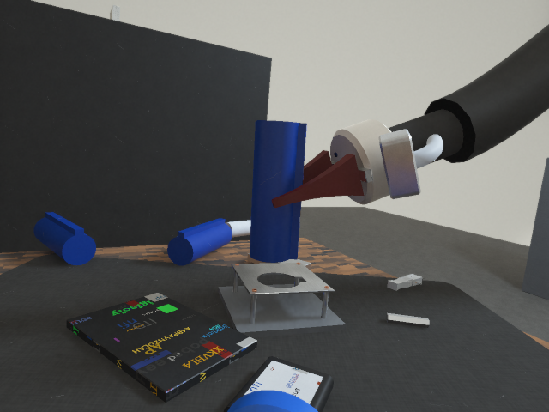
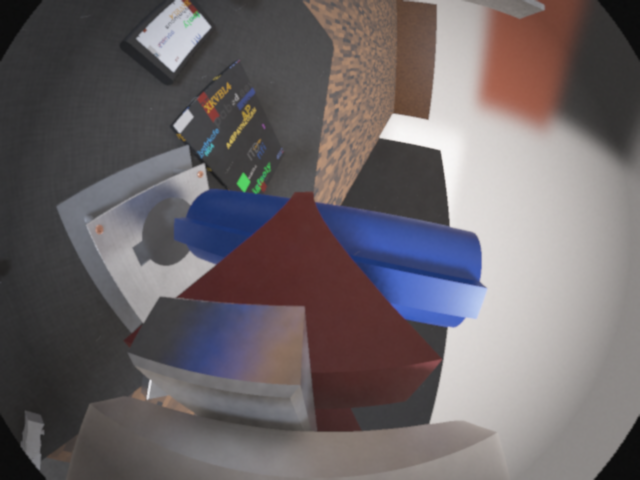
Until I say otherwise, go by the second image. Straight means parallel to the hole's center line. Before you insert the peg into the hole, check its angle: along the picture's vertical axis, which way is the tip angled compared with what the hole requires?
Down

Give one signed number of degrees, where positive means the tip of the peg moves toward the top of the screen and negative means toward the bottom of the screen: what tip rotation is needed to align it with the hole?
3

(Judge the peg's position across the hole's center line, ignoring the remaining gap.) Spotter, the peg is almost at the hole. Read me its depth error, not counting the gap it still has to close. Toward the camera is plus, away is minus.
-5.7 mm

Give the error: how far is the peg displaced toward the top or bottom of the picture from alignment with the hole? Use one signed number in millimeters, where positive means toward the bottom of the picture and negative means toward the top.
-12.1 mm

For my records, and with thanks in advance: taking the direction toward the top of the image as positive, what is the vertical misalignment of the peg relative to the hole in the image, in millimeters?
+12.1 mm

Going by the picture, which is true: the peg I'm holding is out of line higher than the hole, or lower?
higher

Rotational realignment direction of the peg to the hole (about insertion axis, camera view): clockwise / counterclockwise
counterclockwise

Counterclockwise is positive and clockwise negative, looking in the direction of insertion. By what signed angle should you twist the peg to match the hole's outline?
+25°

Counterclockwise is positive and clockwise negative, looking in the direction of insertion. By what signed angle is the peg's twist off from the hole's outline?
-25°
